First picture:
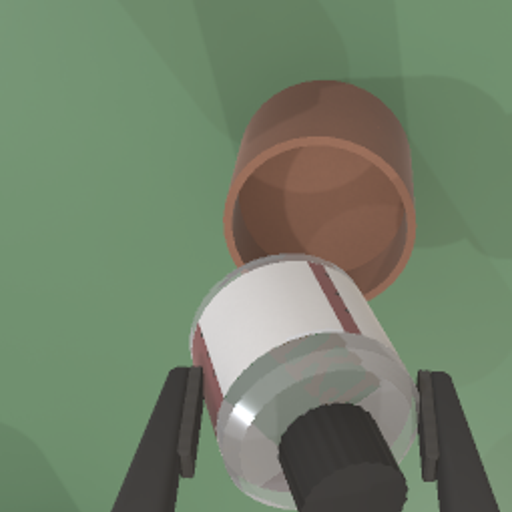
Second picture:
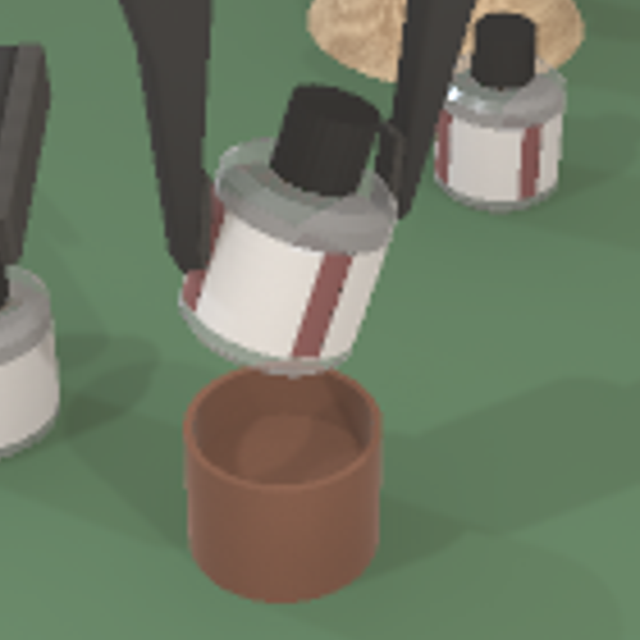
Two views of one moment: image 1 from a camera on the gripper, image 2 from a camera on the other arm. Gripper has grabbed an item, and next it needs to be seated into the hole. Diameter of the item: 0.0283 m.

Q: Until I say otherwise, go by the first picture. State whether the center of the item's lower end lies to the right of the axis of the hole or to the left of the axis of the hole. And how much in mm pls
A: 5 mm left
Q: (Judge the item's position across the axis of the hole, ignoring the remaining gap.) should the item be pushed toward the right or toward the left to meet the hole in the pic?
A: toward the right
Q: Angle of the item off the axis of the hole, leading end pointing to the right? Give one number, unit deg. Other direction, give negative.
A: -18
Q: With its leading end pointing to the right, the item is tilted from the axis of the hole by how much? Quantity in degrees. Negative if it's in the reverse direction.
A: -18
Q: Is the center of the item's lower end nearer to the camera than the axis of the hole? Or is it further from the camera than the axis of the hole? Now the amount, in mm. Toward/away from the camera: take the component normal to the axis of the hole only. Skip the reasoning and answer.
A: 5 mm further
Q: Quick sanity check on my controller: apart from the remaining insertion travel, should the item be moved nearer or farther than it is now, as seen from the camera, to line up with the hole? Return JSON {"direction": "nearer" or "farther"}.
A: {"direction": "nearer"}
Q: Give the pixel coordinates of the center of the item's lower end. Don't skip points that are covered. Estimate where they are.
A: [276, 327]
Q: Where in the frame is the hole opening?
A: [319, 230]
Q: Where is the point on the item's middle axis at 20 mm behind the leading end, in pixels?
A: [310, 404]
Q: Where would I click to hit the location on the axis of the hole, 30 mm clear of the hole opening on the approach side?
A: [310, 327]
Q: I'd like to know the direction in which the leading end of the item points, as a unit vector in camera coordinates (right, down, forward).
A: [-0.29, -0.64, 0.71]
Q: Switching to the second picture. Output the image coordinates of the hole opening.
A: [283, 423]
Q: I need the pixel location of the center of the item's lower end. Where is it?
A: [262, 332]
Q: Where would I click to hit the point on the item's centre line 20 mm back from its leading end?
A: [298, 223]
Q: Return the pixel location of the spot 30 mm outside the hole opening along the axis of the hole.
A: [282, 279]
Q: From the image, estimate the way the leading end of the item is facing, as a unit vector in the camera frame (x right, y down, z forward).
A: [-0.31, 0.87, 0.39]
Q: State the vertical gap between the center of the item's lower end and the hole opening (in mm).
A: 24
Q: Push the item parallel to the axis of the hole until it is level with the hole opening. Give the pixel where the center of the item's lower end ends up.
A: [264, 448]
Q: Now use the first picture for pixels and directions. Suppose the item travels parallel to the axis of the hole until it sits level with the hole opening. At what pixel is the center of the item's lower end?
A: [287, 250]
